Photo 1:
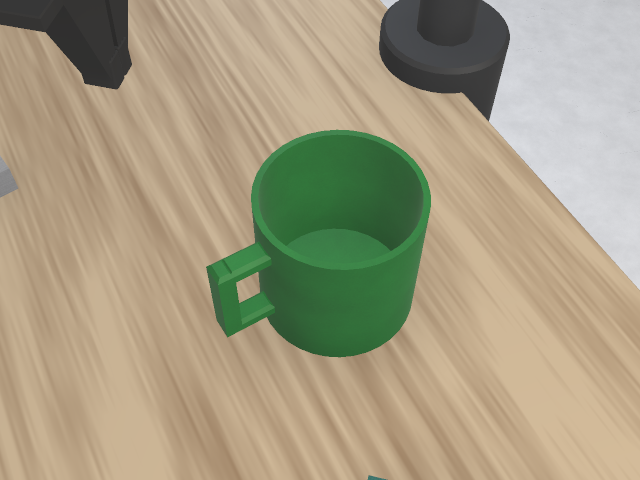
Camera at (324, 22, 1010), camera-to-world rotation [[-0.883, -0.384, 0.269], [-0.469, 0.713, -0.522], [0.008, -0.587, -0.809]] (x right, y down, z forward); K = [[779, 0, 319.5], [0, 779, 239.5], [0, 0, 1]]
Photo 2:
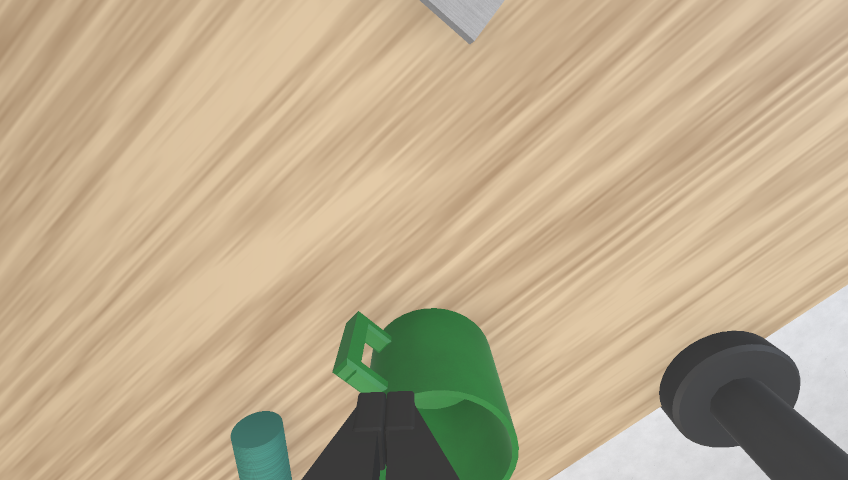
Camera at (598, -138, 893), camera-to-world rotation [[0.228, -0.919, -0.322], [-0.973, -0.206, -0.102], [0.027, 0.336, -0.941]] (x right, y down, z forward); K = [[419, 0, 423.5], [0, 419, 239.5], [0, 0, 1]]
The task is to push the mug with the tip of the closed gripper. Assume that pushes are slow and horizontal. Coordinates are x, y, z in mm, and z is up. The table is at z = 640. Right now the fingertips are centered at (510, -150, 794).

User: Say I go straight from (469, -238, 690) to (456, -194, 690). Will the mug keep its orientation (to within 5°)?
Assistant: No.
